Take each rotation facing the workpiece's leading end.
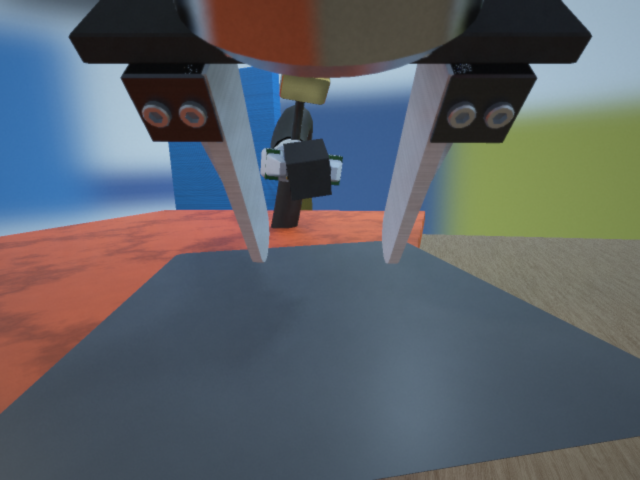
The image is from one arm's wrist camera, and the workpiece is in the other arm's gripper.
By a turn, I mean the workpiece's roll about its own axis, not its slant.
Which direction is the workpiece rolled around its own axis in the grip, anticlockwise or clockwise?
anticlockwise
